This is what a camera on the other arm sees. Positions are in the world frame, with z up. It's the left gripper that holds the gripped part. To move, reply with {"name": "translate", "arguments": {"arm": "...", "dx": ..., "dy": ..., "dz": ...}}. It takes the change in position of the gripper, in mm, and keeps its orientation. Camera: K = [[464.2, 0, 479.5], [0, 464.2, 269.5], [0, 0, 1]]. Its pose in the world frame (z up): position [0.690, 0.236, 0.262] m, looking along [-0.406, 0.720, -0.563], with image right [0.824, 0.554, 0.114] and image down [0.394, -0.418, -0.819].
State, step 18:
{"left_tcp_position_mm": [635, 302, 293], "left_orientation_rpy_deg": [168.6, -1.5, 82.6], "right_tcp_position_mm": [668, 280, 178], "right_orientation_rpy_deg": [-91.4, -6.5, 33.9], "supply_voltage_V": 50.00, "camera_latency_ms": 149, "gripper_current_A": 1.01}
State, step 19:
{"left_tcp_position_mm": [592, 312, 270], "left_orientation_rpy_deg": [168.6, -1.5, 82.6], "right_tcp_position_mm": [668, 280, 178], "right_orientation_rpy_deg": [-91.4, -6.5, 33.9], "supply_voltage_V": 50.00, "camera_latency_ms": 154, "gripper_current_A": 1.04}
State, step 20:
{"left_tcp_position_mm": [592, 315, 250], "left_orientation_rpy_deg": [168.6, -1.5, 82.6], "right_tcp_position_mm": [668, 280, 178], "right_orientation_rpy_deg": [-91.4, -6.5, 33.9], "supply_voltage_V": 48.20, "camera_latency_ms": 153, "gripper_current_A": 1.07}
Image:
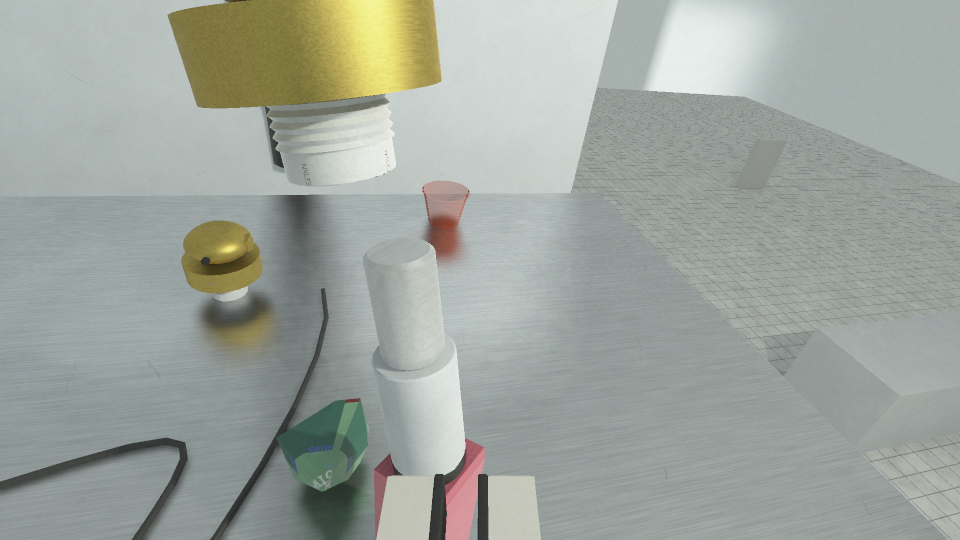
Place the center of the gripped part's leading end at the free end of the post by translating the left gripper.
{"name": "translate", "arguments": {"arm": "left", "dx": 6, "dy": 15, "dz": -29}}

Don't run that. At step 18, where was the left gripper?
[635, 302, 293]
